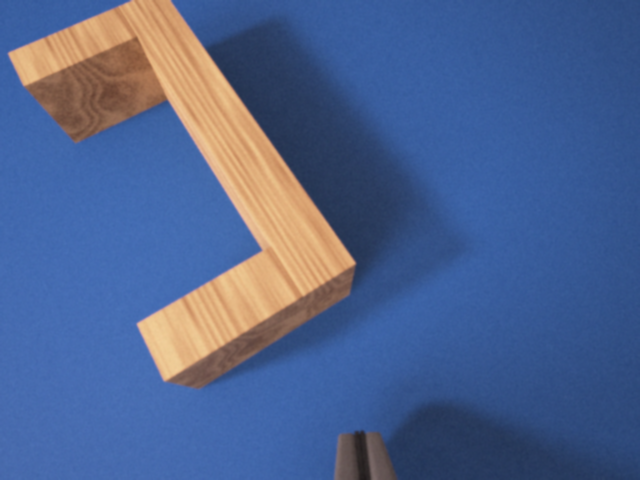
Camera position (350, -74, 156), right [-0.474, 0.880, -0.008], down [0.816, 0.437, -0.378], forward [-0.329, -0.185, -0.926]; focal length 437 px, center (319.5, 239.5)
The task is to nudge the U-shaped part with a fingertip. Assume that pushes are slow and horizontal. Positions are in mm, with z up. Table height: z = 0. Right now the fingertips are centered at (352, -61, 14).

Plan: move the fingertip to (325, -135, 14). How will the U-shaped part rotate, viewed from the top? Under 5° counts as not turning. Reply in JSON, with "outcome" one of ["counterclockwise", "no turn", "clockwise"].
{"outcome": "clockwise"}

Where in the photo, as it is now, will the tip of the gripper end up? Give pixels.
(201, 260)

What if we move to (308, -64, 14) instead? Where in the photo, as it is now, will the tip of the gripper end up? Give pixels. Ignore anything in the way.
(411, 314)
